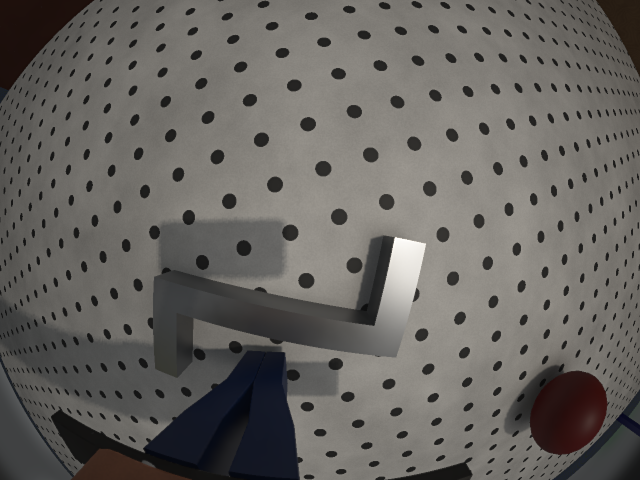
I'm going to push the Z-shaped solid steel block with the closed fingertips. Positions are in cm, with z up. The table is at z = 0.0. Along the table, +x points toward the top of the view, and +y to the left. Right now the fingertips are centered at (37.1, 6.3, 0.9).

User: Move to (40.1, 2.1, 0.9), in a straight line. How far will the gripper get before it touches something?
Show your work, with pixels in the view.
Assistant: Path of the gripper's tip: (267, 368) to (356, 314)
Height above the table: 0.9 cm to 0.9 cm
After 1.6 cm, a finger hits the Z-shaped solid steel block at (314, 346).
Answer: About 1.6 cm

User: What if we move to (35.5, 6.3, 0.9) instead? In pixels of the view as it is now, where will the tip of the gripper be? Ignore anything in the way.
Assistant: (269, 392)

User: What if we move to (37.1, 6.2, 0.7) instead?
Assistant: (271, 367)

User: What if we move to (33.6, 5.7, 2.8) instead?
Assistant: (279, 443)

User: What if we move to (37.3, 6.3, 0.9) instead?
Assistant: (267, 365)
